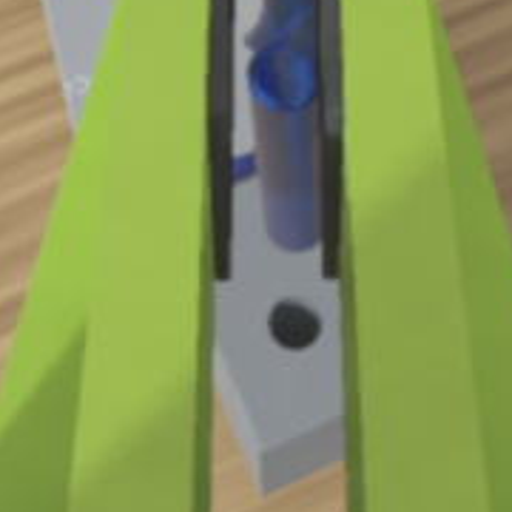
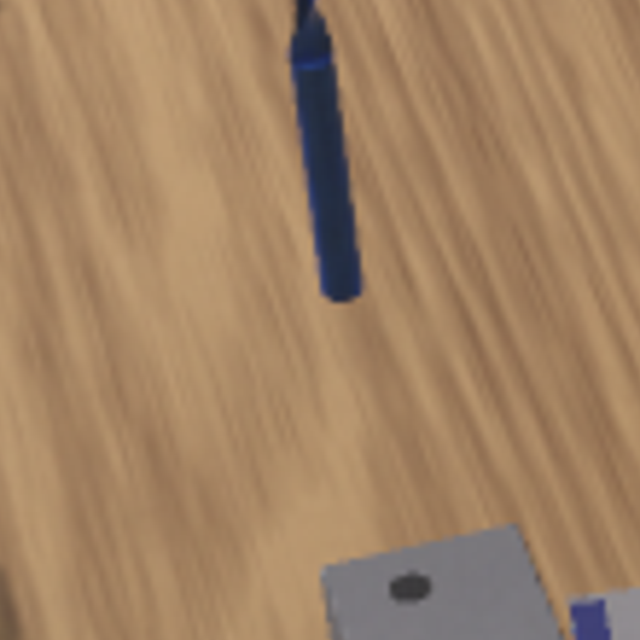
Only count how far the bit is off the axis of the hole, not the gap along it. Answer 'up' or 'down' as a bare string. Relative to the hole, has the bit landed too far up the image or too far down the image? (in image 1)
down
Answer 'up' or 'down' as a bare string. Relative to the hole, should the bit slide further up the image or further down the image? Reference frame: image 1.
up
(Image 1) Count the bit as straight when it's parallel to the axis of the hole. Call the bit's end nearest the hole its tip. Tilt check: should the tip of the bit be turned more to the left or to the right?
left
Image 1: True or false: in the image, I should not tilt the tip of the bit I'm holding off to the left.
False
